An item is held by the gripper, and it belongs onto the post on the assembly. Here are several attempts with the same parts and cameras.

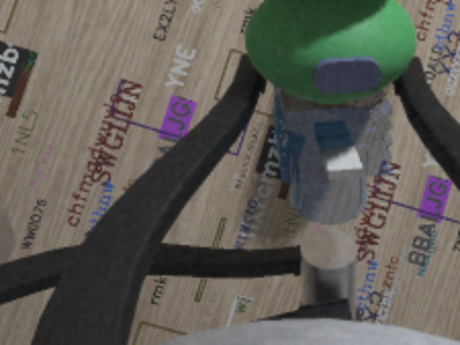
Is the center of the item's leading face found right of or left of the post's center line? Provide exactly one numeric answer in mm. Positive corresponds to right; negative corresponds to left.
0

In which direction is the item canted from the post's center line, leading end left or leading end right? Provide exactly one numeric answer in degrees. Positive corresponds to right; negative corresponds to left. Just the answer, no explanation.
0

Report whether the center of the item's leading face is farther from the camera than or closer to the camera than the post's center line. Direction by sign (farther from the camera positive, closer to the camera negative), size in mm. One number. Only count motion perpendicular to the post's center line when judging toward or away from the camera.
0
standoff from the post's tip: 19 mm

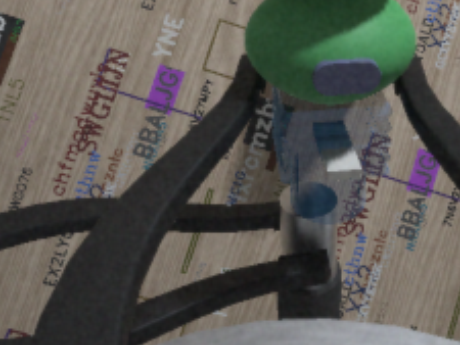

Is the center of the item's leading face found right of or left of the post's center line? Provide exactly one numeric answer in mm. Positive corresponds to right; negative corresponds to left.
+6

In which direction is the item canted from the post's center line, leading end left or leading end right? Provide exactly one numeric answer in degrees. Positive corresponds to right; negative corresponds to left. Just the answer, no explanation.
0

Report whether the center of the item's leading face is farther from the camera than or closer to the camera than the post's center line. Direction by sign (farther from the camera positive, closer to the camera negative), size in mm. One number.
-2
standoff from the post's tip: 1 mm

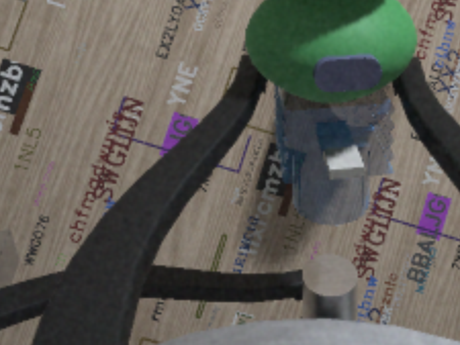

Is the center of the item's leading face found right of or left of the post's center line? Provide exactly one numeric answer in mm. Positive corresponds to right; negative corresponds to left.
0

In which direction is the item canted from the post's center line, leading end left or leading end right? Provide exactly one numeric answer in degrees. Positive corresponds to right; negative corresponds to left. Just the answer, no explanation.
+1

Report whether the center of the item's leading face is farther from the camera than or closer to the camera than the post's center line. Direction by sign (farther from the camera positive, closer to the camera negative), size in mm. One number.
0
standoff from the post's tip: 29 mm

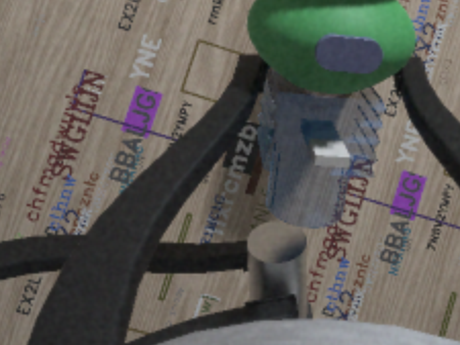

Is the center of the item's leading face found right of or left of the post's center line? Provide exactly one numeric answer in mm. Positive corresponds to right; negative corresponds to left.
+9

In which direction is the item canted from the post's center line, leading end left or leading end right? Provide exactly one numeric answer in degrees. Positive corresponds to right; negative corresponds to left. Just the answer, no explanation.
-9

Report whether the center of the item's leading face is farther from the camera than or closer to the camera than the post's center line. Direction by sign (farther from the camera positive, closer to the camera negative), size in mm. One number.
+1
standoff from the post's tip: 12 mm

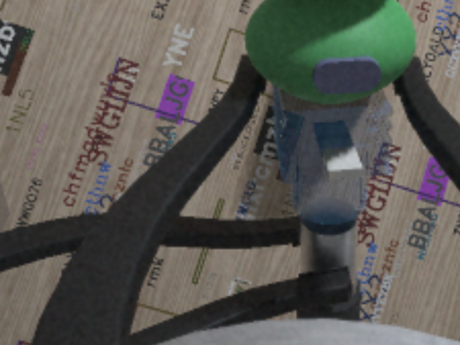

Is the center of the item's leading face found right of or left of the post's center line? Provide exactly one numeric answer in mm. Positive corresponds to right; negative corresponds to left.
0

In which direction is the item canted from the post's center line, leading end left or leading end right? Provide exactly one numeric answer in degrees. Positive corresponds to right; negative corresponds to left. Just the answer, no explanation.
0

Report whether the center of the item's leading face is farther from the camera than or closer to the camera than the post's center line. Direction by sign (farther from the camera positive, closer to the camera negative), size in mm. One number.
0
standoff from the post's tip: 6 mm

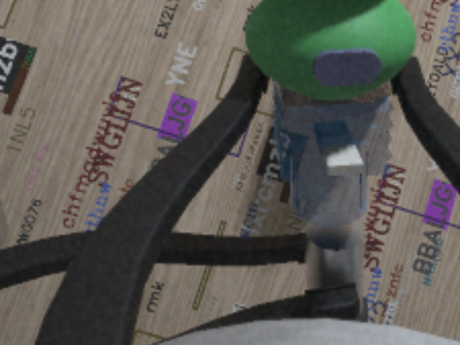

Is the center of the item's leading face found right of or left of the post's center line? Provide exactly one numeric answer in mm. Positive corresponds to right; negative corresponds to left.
-2

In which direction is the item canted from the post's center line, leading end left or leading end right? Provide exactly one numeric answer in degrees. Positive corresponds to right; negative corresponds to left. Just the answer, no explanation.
0

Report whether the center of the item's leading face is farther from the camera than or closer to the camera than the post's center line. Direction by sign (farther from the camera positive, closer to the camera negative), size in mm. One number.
+1
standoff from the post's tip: 9 mm

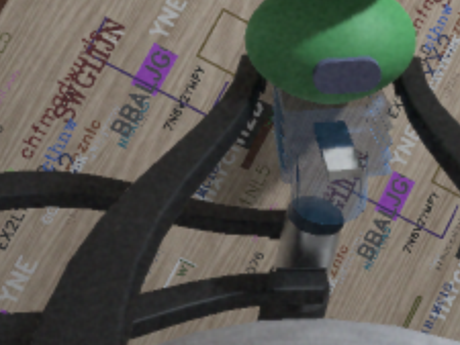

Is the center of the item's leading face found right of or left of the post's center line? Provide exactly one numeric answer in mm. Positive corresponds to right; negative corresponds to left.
+3

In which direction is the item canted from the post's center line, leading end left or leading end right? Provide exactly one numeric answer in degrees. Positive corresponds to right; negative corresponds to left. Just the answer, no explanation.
+11

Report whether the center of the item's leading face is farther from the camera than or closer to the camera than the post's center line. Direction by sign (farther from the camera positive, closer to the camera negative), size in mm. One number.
+3
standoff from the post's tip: 5 mm

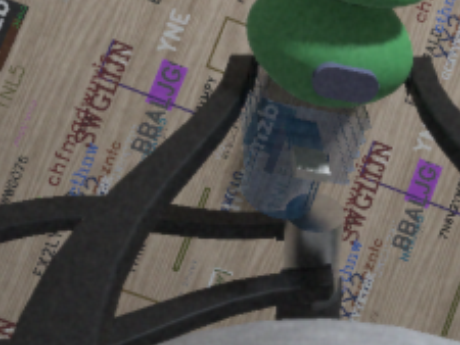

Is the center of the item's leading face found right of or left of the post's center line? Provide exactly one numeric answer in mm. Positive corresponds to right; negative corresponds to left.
-12

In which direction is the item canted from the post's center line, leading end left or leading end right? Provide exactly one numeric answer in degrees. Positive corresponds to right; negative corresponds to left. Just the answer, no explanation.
-14

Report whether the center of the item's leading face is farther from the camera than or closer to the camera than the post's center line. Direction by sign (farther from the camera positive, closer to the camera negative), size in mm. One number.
+3
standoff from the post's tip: 4 mm
